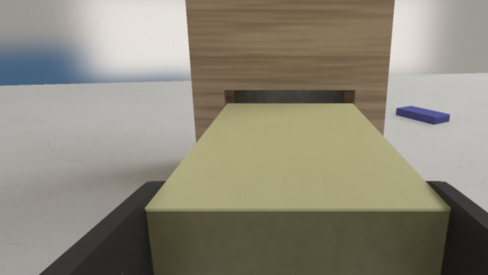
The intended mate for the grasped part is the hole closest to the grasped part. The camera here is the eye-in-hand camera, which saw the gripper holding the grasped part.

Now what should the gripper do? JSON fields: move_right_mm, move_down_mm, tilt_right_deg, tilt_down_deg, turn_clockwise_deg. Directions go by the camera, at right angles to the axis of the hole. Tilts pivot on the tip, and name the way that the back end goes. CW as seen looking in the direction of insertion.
{"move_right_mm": 0.0, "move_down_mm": 0.0, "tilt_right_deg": 0, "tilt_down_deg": 0, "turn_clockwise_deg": 0}
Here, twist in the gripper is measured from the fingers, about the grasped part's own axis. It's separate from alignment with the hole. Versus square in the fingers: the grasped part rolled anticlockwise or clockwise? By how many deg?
0°
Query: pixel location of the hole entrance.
[289, 121]
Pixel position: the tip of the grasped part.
[289, 128]
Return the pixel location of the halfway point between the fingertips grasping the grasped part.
[294, 215]
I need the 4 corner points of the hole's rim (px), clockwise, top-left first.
[223, 89], [355, 89], [352, 151], [226, 151]
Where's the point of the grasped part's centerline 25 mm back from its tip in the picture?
[291, 152]
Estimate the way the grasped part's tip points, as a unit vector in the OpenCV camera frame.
[0.00, -0.28, 0.96]
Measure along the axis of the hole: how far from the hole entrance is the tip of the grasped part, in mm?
Can't tell exactly when looking along the axis: about 5 to 19 mm. A side view would help.
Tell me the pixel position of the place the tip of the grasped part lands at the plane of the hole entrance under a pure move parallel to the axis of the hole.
[289, 121]
